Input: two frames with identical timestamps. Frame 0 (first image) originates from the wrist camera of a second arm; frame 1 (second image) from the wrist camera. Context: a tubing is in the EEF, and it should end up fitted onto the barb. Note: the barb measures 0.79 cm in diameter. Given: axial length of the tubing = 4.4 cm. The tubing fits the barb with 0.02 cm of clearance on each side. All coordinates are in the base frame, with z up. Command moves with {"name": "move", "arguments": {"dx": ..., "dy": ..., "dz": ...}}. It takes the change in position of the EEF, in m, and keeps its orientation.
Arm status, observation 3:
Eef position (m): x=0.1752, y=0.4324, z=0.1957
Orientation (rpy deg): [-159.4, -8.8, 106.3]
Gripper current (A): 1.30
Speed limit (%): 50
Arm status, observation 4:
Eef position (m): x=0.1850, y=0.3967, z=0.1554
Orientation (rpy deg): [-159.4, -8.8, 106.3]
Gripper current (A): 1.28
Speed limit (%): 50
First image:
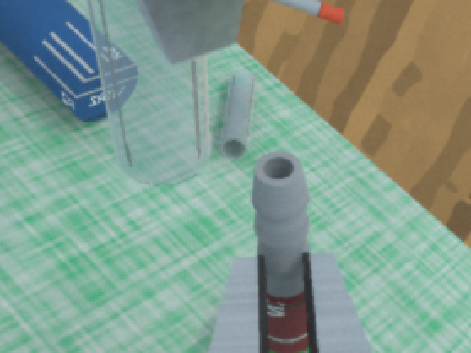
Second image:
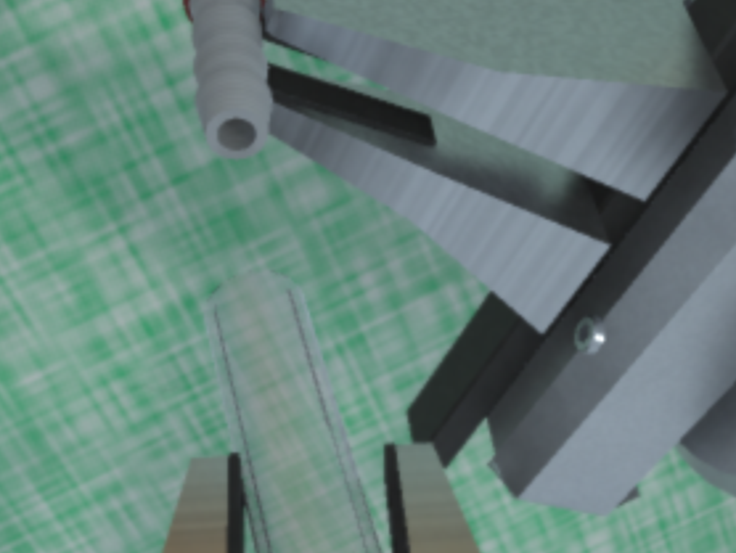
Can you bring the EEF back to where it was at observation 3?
{"name": "move", "arguments": {"dx": -0.0098, "dy": 0.0357, "dz": 0.0403}}
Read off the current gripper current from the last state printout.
1.28 A
